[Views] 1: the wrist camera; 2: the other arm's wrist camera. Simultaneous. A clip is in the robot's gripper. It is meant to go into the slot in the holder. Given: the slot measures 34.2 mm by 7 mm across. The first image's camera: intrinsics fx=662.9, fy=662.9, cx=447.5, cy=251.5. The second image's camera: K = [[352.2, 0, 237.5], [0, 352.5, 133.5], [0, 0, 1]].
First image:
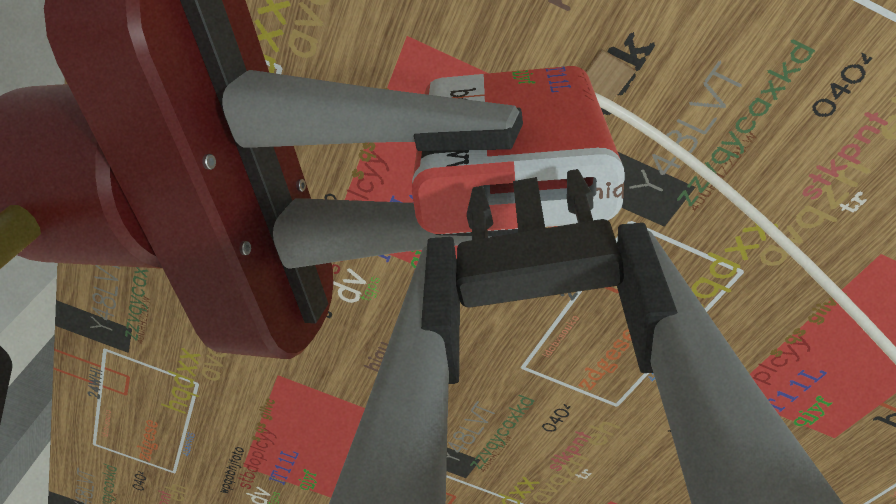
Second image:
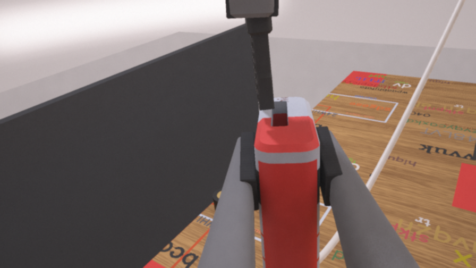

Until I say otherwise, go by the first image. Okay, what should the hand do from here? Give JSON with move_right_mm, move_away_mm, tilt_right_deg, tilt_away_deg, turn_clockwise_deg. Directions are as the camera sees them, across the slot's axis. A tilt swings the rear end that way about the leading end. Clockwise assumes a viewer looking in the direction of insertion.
{"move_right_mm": 2.9, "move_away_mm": 6.4, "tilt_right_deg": 0, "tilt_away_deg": 2, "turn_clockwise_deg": 6}
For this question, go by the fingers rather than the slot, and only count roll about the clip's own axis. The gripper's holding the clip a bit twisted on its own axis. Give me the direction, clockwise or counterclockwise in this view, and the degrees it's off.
Counterclockwise, 6°
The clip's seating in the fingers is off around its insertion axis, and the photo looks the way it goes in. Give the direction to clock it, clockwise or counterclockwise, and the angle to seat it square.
clockwise, 6°
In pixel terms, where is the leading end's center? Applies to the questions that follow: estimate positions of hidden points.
[526, 187]
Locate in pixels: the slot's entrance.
[537, 191]
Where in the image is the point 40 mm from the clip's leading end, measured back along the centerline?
[537, 271]
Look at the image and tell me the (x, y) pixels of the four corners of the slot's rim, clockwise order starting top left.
[478, 185], [596, 176], [596, 197], [479, 205]
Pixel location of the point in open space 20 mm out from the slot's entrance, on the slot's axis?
[543, 229]
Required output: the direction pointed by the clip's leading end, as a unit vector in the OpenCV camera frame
[0.03, -0.56, 0.83]
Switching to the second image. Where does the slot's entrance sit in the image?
[279, 112]
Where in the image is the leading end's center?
[264, 99]
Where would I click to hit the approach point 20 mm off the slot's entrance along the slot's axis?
[277, 67]
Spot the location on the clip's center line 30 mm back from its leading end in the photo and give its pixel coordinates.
[257, 25]
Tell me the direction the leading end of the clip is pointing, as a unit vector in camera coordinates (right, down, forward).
[0.12, 0.92, 0.37]
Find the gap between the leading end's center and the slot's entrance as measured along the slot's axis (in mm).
7.4 mm
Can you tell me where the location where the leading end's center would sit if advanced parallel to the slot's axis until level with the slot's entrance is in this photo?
[265, 115]
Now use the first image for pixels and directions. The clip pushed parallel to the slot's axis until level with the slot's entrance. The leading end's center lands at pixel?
[524, 174]
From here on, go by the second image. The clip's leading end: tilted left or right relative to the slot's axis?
Right
